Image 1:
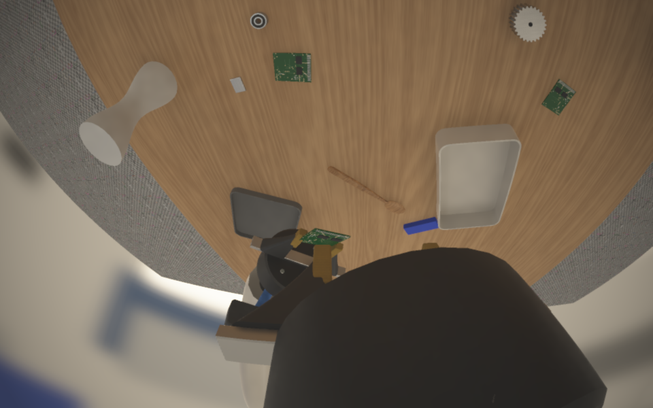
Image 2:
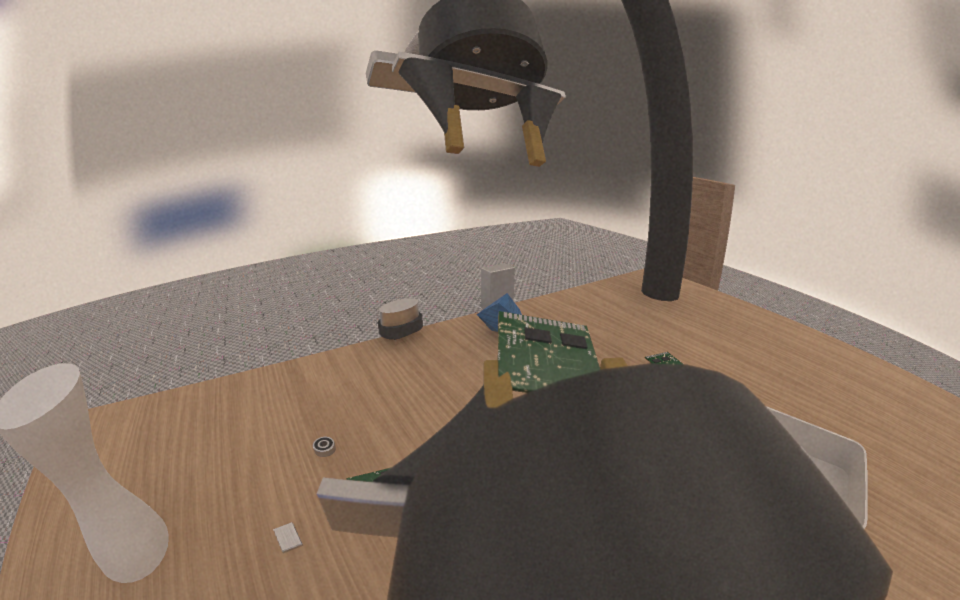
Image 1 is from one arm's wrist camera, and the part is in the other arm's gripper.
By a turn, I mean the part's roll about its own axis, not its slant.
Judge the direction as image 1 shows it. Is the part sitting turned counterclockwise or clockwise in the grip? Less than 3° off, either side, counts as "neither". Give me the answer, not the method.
counterclockwise
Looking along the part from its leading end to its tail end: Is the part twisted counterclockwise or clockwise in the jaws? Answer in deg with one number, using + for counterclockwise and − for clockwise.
10
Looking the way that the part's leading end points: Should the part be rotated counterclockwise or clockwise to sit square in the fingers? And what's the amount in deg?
counterclockwise, 10°
